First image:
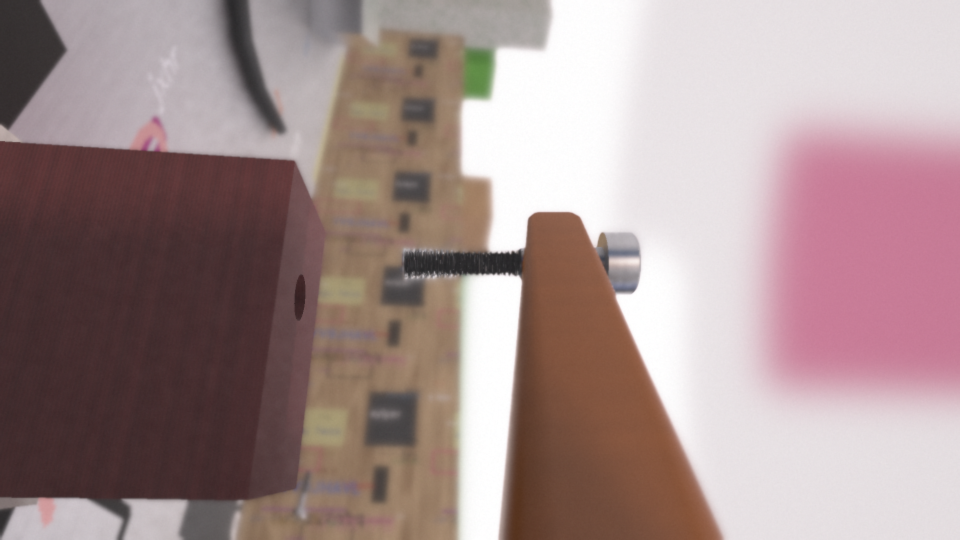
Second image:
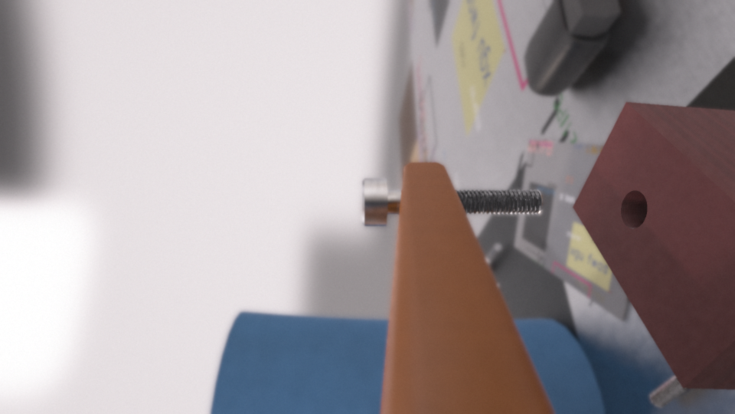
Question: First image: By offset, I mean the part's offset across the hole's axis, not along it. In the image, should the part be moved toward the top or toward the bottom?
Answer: Bottom
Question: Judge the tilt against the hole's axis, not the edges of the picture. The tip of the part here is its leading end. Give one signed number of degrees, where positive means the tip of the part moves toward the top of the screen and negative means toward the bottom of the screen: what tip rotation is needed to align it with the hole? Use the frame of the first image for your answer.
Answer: 3
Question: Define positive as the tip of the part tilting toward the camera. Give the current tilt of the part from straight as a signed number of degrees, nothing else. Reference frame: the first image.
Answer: -5
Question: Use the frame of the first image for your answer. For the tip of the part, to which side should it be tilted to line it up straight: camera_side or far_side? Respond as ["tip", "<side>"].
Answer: ["tip", "camera_side"]
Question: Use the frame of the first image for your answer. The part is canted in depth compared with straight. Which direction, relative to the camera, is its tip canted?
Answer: Away from the camera
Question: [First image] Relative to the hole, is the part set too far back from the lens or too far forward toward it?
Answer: Too far forward toward the lens, 1.4 mm.
